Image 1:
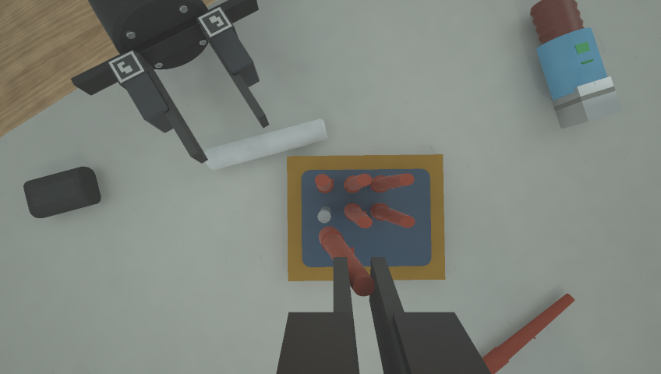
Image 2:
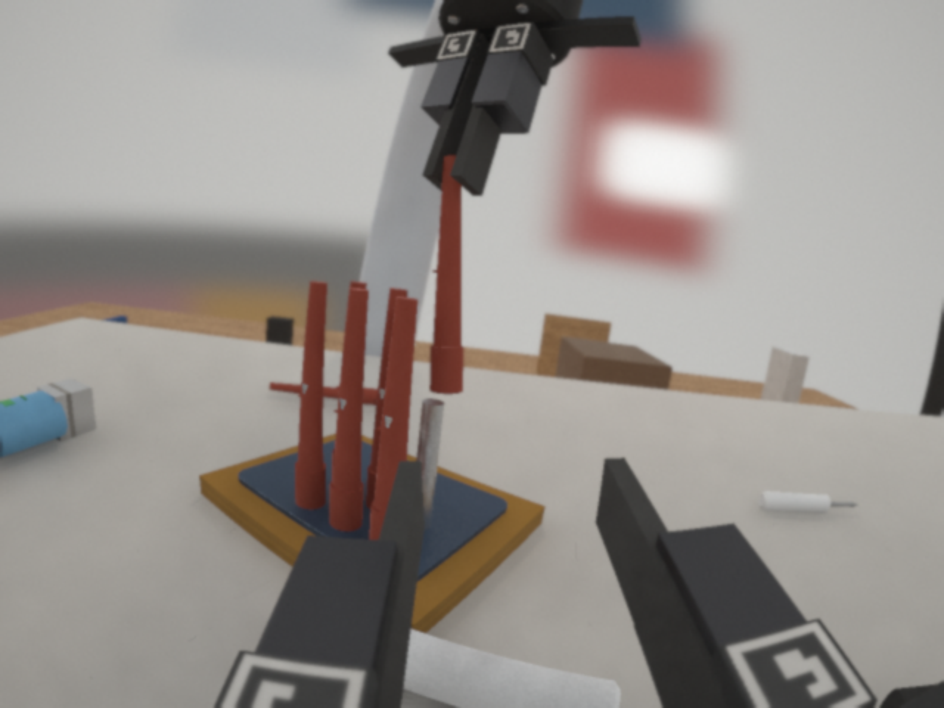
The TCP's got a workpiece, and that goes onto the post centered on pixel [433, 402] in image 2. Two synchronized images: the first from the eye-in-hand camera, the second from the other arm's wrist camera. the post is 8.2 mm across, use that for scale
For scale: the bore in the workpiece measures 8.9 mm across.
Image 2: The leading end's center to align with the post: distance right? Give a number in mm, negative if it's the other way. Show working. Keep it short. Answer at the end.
Leading end at (446, 391), post at (433, 402)
Gap along the axis ≈ 1.1 mm
Pushed straight on, it lands at (445, 394)
Its miss has a component of 11.5 px right
Scale that way ≈ 2.66 px/mm
Offset = 11.5 / 2.66 = 4.3 mm
Answer: -4.3
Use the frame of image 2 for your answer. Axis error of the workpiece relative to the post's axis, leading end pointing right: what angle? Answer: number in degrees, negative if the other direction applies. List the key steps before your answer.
Leading end at (446, 391)
50 mm back along its center line: (449, 261)
If it were straight, that would be at (461, 261)
The difference has a component of 12.2 px left
At about 2.66 px/mm, that's 12.2 / 2.66 = 4.6 mm
Its rear end leans asin(4.6 / 50) = 5° that way, so its leading end points right
Answer: 5
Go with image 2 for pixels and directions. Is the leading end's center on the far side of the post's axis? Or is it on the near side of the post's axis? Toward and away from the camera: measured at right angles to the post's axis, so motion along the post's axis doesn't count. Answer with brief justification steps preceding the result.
Leading end at (446, 391), post at (433, 402)
Gap along the axis ≈ 1.1 mm
Pushed straight on, it lands at (445, 394)
Its miss has a component of 9.4 px to the far side
Scale that way ≈ 0.79 px/mm
Offset = 9.4 / 0.79 = 11.9 mm
Answer: Far side
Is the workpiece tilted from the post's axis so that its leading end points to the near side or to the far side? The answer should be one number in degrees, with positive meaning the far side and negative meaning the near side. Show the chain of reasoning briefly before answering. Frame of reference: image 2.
If it were straight, the workpiece would be seen about 74° from end-on
It's seen about 79° from end-on
Its rear end leans 79 - 74 = 5° to the far side, so its leading end points to the near side
Answer: -5
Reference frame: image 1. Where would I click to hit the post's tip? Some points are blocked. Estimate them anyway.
(324, 216)
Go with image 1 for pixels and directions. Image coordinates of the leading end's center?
(328, 236)
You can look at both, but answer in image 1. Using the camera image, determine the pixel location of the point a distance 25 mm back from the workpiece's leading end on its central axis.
(334, 244)
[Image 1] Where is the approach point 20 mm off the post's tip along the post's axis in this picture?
(323, 219)
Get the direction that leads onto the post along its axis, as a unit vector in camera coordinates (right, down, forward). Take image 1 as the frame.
[0.00, 0.02, 1.00]
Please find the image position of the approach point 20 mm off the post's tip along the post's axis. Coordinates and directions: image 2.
(439, 348)
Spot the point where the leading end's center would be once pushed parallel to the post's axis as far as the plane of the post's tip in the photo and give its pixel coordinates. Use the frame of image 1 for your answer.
(328, 236)
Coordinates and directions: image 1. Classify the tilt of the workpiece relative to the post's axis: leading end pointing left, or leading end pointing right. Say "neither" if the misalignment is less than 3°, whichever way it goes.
Left
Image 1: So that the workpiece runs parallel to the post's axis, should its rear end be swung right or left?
Left
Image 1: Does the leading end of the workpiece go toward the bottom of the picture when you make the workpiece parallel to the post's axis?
Yes
